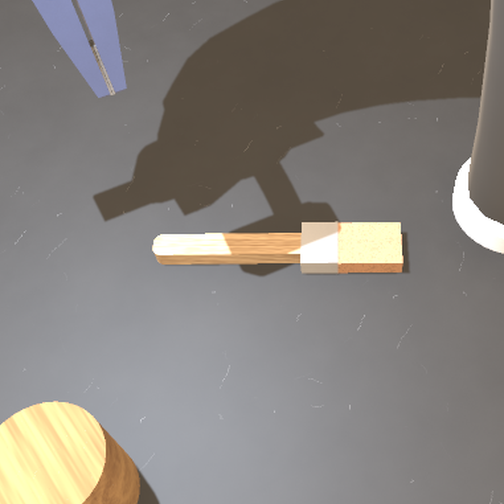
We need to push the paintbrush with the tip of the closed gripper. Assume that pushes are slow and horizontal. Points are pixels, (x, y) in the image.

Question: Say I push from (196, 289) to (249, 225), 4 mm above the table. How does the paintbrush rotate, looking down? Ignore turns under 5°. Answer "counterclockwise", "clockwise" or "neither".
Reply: clockwise
